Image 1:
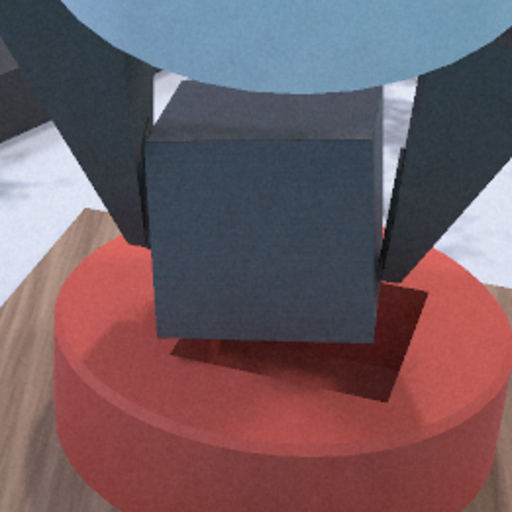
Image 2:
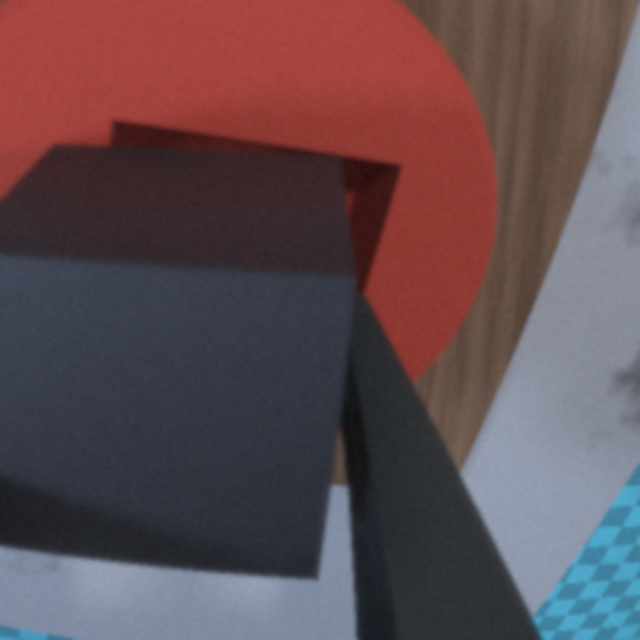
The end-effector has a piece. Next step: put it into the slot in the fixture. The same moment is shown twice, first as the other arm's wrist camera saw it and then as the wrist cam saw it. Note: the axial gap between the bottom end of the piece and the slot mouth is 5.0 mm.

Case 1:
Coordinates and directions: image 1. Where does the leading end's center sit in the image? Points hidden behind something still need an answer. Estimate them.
(274, 297)
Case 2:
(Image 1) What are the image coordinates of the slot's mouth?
(303, 322)
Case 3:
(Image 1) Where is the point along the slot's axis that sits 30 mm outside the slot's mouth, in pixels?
(316, 197)
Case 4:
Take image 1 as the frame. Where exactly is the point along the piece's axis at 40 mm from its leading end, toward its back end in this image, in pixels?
(269, 115)
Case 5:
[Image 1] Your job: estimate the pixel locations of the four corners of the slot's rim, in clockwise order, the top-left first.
(232, 253), (429, 291), (387, 403), (169, 354)
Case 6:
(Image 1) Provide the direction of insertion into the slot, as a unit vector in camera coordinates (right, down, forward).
[0.00, 0.85, 0.53]
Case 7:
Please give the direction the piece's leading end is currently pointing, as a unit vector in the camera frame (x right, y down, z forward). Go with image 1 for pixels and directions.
[0.09, 0.91, 0.41]
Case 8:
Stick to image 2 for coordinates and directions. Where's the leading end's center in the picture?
(192, 280)
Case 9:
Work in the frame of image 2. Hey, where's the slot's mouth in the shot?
(233, 268)
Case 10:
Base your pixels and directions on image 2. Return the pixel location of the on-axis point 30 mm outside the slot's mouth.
(240, 384)
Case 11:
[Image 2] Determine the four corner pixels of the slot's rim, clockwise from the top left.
(112, 119), (402, 164), (333, 390), (81, 357)
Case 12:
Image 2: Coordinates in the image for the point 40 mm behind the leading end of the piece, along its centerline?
(150, 426)
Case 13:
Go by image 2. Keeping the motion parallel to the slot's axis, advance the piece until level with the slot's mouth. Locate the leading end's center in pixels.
(192, 264)
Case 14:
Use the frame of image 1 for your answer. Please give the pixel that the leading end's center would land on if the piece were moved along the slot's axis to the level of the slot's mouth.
(273, 316)
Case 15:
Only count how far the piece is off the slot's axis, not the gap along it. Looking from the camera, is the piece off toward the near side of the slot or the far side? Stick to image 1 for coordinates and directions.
Far side
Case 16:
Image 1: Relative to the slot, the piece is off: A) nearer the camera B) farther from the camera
B
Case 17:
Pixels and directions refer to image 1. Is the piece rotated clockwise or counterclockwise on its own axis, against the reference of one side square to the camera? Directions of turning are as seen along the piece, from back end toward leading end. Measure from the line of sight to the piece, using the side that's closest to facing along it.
clockwise
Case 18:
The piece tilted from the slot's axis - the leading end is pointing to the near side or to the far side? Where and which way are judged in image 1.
near side
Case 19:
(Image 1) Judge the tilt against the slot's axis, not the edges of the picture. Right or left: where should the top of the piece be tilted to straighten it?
right
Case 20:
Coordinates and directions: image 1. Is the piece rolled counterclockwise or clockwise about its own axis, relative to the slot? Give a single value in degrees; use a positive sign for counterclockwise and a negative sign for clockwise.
+9
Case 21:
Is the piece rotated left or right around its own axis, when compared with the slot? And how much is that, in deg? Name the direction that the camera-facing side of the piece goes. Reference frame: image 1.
right, 9°
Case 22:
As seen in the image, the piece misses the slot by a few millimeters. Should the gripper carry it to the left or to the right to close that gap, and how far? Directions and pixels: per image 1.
To the right, 6.5 mm
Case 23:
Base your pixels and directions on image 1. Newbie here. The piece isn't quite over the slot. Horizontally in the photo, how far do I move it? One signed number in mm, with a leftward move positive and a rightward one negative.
-6.5 mm
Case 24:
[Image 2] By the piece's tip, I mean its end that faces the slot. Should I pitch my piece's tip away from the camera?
No.
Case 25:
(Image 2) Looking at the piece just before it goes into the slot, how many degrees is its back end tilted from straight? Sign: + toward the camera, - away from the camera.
+7°
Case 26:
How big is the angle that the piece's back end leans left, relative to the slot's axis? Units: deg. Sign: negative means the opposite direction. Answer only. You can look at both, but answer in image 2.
+6
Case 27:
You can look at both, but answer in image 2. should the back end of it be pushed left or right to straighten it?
right
